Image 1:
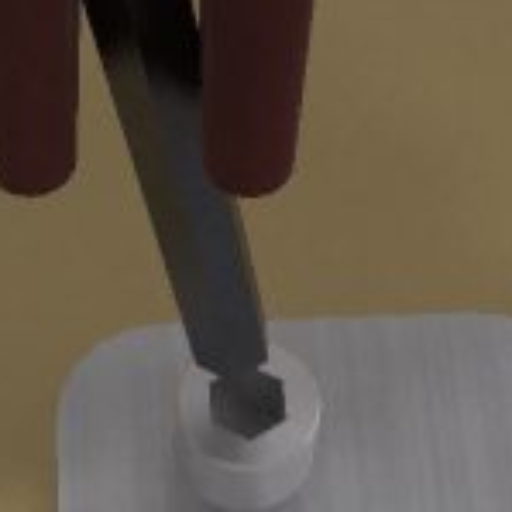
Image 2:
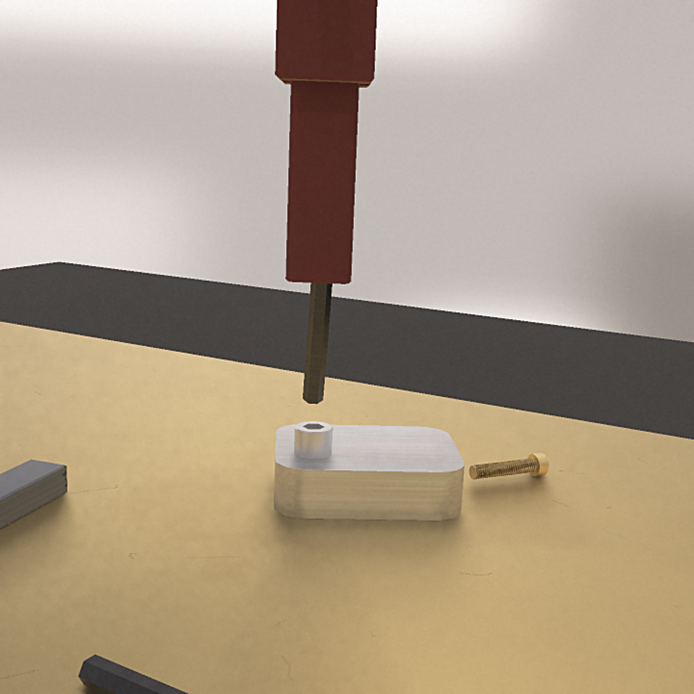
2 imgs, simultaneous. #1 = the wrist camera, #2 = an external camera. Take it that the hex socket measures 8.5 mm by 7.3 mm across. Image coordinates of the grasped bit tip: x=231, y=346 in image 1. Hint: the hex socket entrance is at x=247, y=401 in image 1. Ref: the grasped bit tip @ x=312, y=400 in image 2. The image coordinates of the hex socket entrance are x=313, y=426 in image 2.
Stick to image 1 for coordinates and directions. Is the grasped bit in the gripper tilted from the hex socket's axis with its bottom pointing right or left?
right
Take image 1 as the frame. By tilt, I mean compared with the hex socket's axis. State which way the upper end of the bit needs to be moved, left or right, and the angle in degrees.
Right, 8 degrees
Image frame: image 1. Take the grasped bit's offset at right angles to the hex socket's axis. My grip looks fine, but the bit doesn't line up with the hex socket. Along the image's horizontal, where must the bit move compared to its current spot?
To the right of it.
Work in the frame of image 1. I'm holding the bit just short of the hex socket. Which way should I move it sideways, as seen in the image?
Right.
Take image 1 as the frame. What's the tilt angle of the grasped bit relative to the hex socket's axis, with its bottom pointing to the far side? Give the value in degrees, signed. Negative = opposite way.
3
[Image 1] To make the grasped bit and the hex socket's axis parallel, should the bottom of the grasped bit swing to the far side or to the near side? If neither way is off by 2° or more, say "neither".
near side
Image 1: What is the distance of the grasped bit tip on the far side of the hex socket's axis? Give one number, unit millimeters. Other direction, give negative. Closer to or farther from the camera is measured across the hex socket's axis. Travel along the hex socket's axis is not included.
0.5
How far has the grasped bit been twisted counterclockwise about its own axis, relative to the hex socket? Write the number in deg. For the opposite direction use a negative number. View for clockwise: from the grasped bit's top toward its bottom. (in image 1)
-3
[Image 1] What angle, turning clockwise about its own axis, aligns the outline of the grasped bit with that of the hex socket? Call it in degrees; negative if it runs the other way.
-3
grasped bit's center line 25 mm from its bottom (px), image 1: x=198, y=224
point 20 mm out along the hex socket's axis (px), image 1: x=257, y=306
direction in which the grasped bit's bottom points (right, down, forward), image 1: [0.17, 0.51, 0.84]
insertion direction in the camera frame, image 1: [0.02, 0.55, 0.83]
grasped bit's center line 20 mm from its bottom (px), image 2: x=316, y=350
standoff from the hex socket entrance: 10.6 mm
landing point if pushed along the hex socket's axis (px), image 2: x=311, y=428
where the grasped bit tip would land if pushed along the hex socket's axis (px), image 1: x=227, y=395
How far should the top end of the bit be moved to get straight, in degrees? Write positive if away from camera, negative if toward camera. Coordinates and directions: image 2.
+9°
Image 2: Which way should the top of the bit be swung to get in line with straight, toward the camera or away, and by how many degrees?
Away from the camera, 9°
